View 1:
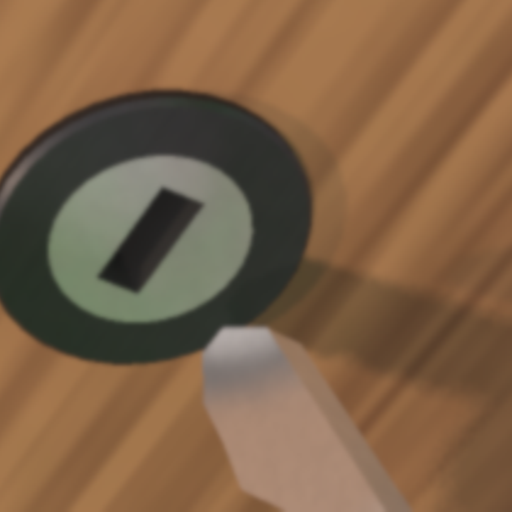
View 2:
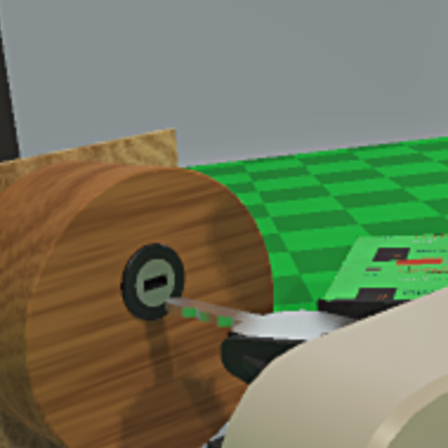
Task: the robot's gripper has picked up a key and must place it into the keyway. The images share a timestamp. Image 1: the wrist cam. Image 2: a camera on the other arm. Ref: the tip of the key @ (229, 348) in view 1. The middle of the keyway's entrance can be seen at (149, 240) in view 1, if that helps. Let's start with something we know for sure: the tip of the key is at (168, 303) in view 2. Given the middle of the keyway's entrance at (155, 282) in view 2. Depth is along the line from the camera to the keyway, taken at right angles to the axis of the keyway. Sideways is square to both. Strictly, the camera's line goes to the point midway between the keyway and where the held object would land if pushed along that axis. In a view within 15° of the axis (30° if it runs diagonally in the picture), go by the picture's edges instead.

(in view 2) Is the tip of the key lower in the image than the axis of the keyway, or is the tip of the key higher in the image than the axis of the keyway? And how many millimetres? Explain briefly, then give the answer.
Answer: Tip at (168, 303), keyway at (155, 282)
Gap along the axis ≈ 6.9 mm
Pushed straight in, it lands at (152, 299)
Its miss has a component of 16.4 px toward the bottom of the picture
Scale that way ≈ 3.65 px/mm
Offset = 16.4 / 3.65 = 4.5 mm
Final answer: Lower, 4.5 mm

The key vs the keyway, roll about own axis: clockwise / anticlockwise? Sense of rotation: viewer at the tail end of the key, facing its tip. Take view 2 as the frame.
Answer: Clockwise

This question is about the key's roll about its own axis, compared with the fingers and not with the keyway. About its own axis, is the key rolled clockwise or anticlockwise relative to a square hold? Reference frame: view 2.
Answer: Clockwise

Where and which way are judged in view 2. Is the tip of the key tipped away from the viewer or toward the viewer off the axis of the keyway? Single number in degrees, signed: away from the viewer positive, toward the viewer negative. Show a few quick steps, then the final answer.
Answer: If it were straight, the key would be seen about 39° from end-on
It's seen about 41° from end-on
Its tail end leans 41 - 39 = 2° away from the viewer, so its tip points toward the viewer
Final answer: -2

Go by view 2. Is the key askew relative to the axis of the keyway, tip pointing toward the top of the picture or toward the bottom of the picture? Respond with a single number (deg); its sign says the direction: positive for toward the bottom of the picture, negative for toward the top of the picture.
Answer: +1

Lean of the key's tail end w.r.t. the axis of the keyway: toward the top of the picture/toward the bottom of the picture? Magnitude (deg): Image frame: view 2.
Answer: Up, 1°
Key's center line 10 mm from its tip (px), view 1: (296, 460)
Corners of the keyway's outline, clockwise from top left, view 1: (161, 185), (205, 203), (138, 294), (95, 277)
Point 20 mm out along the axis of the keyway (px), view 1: (264, 463)
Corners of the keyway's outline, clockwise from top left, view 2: (143, 280), (166, 273), (167, 285), (144, 292)
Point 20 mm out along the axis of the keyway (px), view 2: (202, 294)
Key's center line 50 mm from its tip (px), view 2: (310, 338)
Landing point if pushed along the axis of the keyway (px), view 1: (192, 279)

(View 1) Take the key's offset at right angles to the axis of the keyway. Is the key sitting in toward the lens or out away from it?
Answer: out

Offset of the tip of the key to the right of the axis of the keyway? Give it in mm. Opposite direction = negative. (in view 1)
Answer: +1.3

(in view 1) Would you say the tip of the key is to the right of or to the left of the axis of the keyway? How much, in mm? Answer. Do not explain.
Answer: Right, 1.3 mm
